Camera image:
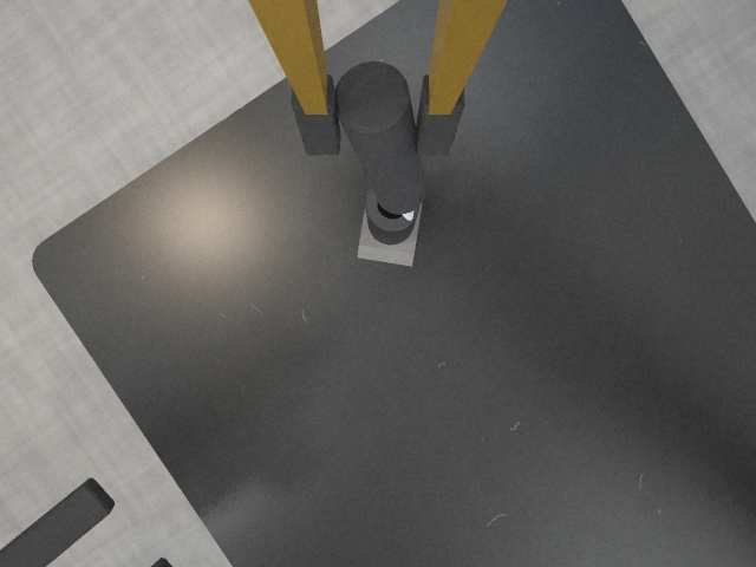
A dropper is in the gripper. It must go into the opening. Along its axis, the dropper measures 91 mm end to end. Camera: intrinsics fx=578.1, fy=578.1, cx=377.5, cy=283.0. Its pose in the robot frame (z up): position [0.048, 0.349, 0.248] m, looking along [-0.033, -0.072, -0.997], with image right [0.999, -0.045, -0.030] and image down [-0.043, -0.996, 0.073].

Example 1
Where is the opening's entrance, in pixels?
[392, 203]
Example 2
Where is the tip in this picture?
[409, 217]
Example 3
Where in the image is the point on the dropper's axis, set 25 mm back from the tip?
[402, 196]
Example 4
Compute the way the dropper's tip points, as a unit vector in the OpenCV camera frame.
[0.14, 0.16, 0.98]
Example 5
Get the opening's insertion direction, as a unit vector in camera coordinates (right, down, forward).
[0.01, 0.07, 1.00]
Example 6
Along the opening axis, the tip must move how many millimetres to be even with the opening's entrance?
Can't tell exactly when looking along the axis: roughly 0 to 8 mm. A side view would help.
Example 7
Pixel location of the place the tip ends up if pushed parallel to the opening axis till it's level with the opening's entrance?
[409, 218]
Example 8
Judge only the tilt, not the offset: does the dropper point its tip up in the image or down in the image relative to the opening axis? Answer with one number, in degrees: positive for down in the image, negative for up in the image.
5
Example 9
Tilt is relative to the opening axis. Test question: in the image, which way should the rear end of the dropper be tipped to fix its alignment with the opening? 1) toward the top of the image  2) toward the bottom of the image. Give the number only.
2
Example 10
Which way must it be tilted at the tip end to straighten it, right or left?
left
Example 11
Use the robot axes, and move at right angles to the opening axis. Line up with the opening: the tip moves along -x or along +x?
-x
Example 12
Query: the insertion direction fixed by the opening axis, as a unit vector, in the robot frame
[-0.03, -0.14, -0.99]
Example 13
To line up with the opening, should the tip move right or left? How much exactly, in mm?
6.1 mm left
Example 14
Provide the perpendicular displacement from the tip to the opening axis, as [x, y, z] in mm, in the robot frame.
[-5.8, 5.5, -0.6]
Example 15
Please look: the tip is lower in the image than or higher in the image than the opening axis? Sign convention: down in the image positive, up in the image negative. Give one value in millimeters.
5.3
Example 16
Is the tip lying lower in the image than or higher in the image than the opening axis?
lower
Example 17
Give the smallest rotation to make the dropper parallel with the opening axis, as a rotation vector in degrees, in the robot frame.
[6, 7, -1]
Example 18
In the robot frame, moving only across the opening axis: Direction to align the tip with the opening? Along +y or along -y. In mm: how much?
5.5 mm +y
